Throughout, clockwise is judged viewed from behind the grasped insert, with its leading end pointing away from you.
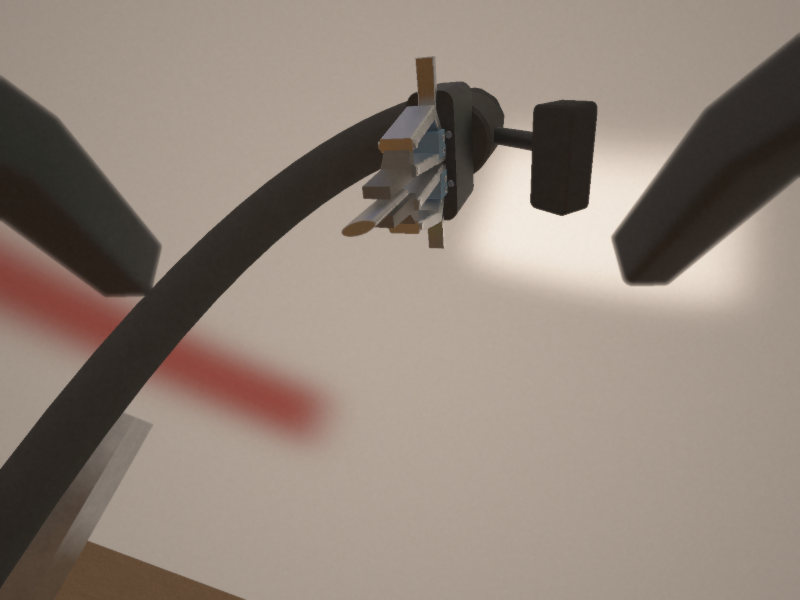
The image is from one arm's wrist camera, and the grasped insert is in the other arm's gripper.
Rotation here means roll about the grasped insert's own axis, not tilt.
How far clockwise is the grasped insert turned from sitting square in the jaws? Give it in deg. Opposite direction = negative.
+18
